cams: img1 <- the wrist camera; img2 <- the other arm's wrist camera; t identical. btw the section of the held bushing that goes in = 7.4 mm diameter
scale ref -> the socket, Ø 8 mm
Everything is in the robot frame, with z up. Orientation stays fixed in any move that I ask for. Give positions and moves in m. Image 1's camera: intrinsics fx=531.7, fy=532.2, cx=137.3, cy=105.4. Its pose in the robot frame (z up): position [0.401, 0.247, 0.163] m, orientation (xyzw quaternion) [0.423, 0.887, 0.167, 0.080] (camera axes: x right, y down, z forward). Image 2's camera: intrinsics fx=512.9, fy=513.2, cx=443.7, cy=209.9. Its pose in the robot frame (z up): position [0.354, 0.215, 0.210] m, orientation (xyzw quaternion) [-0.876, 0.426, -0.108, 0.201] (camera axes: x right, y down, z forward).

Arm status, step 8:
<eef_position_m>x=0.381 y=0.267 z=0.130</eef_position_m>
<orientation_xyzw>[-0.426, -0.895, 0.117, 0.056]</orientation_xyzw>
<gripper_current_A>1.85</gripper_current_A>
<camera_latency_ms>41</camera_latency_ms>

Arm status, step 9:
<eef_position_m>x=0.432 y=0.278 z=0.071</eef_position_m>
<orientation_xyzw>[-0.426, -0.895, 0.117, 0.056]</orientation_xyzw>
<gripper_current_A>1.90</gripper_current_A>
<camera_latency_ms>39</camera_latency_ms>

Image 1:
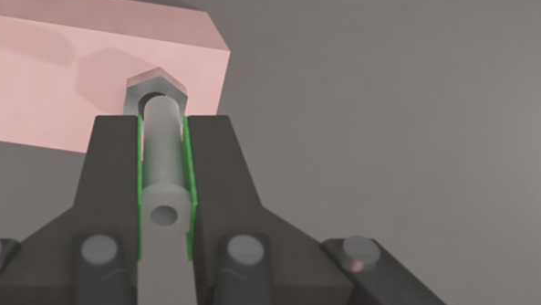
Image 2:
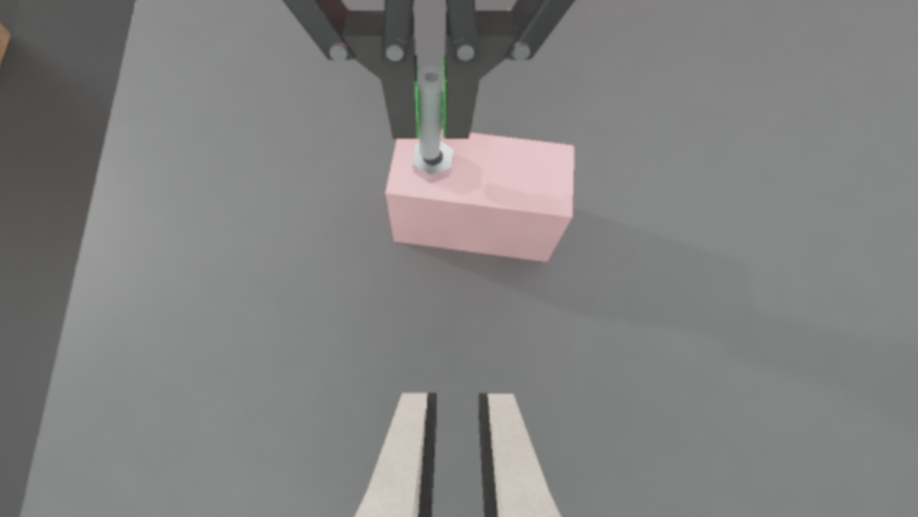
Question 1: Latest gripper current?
1.90 A
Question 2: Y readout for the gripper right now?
0.278 m
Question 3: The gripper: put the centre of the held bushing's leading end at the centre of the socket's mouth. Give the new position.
x=0.434 y=0.278 z=0.064
